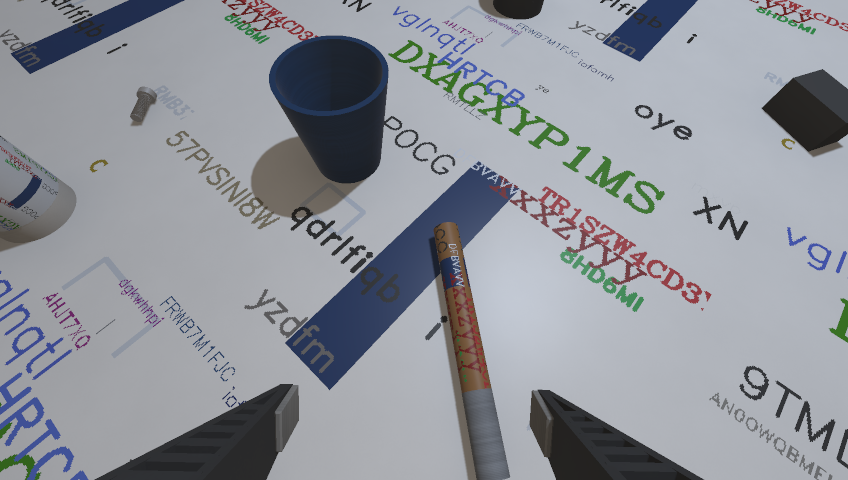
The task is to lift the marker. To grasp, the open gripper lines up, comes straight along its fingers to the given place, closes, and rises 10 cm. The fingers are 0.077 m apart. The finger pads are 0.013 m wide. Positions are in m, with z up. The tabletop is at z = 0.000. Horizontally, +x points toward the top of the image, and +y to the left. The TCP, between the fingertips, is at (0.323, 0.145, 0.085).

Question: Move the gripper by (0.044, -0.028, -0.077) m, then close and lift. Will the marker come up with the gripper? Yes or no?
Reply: Yes
